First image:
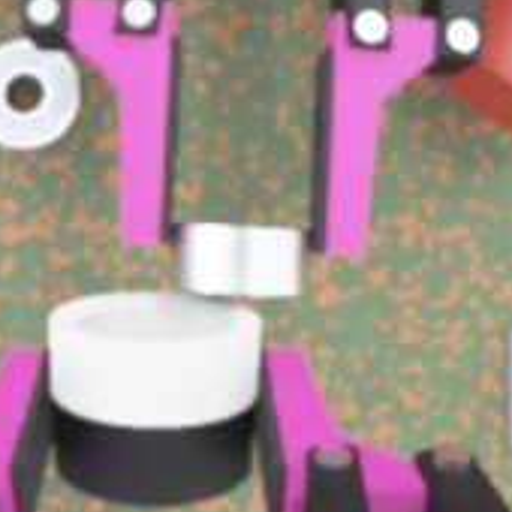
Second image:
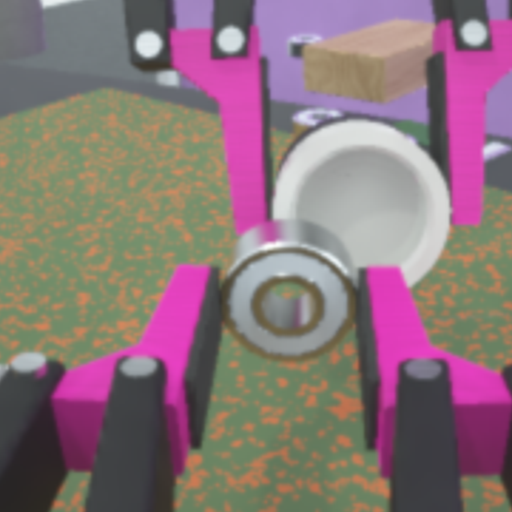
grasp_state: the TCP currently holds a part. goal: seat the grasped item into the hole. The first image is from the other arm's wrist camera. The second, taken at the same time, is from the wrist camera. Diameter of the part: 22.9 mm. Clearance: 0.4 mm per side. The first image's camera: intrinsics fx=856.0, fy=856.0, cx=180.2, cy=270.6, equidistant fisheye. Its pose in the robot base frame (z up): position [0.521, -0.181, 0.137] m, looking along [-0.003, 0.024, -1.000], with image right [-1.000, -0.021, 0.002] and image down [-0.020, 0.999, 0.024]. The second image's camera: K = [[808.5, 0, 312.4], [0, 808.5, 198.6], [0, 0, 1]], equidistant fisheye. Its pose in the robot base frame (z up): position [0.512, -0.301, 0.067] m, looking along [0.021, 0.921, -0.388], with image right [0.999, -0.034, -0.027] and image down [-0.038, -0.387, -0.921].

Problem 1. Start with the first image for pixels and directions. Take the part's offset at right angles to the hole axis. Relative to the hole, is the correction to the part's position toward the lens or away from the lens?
Toward the lens

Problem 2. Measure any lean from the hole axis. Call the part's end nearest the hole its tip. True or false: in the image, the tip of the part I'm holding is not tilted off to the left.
False

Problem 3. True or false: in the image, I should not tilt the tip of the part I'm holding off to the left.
True

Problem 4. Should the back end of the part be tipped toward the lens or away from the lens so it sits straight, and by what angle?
Toward the lens, 10°

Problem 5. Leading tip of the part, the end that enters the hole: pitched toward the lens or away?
Toward the lens
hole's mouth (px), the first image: (155, 317)
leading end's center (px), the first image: (238, 289)
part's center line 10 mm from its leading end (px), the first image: (242, 227)
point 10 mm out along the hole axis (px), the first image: (156, 252)
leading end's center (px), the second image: (289, 277)
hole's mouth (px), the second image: (362, 217)
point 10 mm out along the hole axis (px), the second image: (367, 231)
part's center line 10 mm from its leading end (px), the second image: (288, 305)
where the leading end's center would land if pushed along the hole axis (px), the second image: (289, 273)
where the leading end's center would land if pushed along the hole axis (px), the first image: (238, 302)
